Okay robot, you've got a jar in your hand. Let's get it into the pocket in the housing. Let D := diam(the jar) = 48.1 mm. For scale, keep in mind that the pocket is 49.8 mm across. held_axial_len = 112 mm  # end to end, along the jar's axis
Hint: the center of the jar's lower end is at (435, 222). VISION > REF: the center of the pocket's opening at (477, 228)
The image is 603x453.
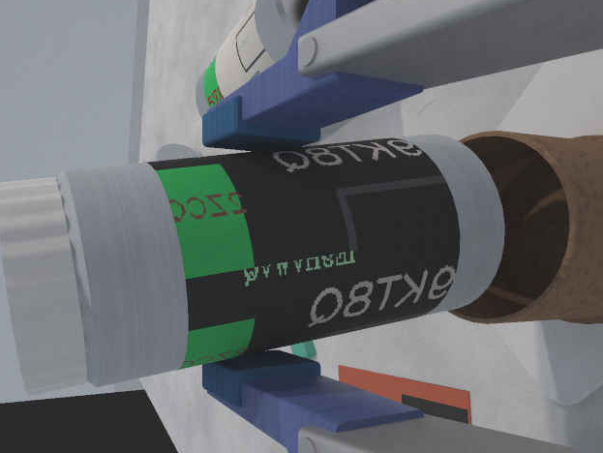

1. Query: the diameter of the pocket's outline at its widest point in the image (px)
183 px

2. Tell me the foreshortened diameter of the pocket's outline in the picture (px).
158 px

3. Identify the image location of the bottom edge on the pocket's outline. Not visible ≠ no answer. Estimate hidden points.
(471, 317)

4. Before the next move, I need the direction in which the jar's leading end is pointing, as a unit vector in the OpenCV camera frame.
[0.95, -0.15, 0.28]

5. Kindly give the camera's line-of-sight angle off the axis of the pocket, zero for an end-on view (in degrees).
40.8°

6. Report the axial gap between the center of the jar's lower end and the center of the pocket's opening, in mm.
10.5 mm

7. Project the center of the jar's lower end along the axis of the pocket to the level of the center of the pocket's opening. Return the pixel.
(463, 222)

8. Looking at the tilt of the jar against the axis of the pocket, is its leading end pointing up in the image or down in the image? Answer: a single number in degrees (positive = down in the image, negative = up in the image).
-8.6

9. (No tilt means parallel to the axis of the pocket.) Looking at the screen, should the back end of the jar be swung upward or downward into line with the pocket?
upward

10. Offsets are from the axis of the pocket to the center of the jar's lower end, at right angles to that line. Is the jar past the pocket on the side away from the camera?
Yes

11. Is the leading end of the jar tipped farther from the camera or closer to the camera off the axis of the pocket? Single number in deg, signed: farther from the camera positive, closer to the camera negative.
-3.5
